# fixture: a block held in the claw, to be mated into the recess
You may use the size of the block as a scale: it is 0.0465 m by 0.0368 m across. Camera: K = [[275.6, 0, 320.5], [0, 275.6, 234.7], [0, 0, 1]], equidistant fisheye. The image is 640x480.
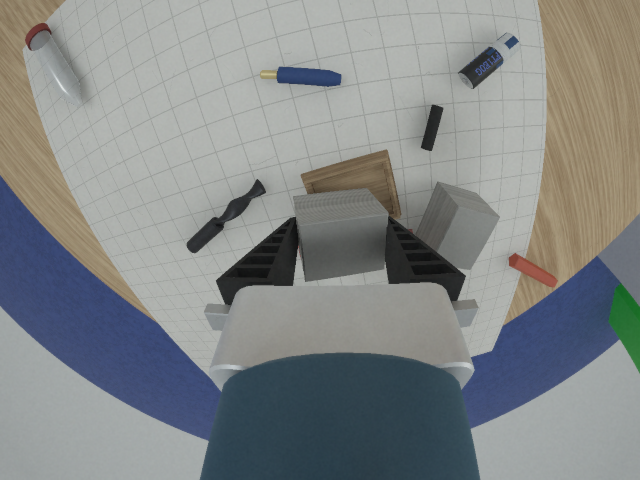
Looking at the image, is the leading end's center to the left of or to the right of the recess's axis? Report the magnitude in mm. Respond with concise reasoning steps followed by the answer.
Leading end at (331, 217), recess at (354, 200)
Gap along the axis ≈ 11.4 mm
Pushed straight in, it lands at (331, 209)
Its miss has a component of 24.5 px left
Scale that way ≈ 1.48 px/mm
Offset = 24.5 / 1.48 = 16.6 mm
=> 16.6 mm left
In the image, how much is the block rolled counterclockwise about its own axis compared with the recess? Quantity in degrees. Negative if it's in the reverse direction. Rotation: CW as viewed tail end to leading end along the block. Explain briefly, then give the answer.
Across its leading end, its midline runs from (297, 222) to (364, 213)
Matched to the recess, that would run from (299, 229) to (363, 205)
So it's rolled about 15° clockwise
=> -15
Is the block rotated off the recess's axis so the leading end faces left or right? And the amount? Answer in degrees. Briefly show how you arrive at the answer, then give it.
Leading end at (331, 217)
30 mm back along its center line: (342, 241)
If it were straight, that would be at (332, 244)
The difference has a component of 9.8 px right
At about 1.8 px/mm, that's 9.8 / 1.8 = 5.4 mm
Its tail end leans asin(5.4 / 30) = 10° that way, so its leading end points left
=> 10° left
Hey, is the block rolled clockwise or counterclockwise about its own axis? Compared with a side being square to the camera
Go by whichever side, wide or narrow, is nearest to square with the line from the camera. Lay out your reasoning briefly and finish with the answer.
Across its leading end, its midline runs from (297, 222) to (364, 213)
Square to the camera, that would run from (300, 231) to (363, 203)
So it's rolled about 19° clockwise
=> Clockwise
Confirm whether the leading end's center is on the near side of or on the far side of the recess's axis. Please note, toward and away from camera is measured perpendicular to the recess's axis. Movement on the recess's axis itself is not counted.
Far side
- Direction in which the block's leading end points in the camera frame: [-0.16, -0.49, 0.86]
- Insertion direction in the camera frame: [0.01, -0.56, 0.83]
